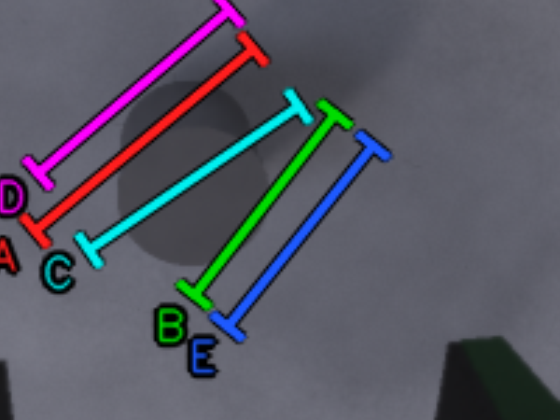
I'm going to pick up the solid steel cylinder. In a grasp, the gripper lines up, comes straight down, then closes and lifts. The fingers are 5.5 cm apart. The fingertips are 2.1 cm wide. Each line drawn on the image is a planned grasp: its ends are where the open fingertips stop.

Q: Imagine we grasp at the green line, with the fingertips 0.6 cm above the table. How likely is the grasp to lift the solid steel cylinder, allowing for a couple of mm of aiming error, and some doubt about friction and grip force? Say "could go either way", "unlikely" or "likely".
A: unlikely
